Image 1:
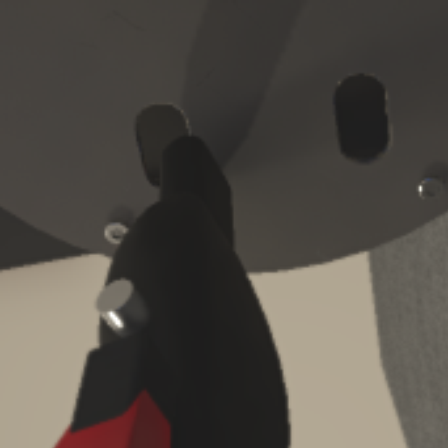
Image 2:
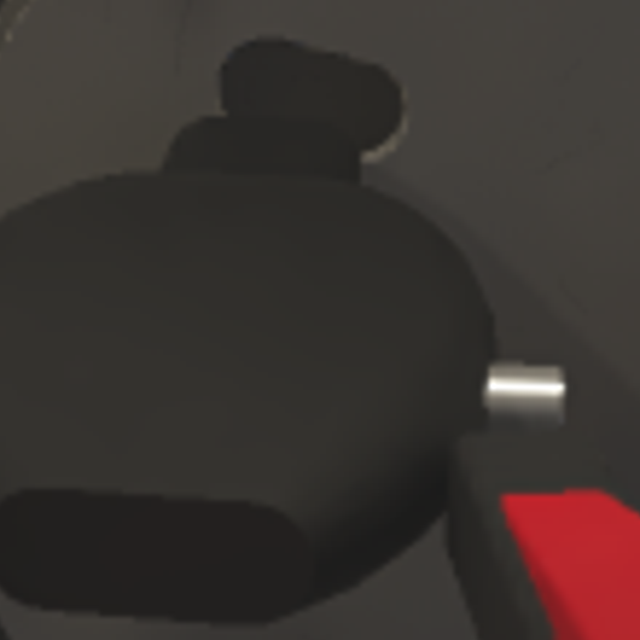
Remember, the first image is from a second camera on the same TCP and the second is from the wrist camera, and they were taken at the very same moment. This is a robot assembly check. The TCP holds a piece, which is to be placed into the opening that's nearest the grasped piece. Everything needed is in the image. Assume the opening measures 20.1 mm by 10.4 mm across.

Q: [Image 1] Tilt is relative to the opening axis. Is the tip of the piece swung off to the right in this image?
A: No.
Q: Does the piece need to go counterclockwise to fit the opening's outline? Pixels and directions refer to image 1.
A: No
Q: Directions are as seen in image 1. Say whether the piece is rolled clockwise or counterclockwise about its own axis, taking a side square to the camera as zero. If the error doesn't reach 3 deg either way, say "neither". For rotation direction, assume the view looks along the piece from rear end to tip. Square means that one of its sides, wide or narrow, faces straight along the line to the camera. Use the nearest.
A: counterclockwise
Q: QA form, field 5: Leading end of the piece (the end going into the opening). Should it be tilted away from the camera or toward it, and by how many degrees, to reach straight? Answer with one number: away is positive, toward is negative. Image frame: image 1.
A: 10°
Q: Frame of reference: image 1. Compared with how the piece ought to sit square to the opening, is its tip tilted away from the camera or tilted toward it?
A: Toward it
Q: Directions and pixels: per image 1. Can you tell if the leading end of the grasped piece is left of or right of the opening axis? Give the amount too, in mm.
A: right, 6.5 mm
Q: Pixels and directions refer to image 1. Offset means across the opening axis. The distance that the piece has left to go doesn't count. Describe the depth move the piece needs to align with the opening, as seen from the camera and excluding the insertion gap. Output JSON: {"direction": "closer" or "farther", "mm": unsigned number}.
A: {"direction": "closer", "mm": 1.4}
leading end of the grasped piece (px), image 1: (196, 162)
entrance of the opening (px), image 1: (166, 148)
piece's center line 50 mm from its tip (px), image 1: (199, 339)
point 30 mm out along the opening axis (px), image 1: (155, 219)
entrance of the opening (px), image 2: (313, 101)
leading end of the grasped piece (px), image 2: (268, 151)
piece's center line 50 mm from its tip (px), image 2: (217, 323)
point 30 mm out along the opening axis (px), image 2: (350, 200)
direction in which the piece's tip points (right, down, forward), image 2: [0.18, -0.23, 0.96]
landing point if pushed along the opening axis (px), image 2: (266, 144)
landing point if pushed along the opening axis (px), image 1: (196, 157)
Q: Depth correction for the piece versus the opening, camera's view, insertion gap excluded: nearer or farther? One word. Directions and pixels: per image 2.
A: nearer
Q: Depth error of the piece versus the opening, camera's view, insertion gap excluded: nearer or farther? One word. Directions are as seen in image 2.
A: farther
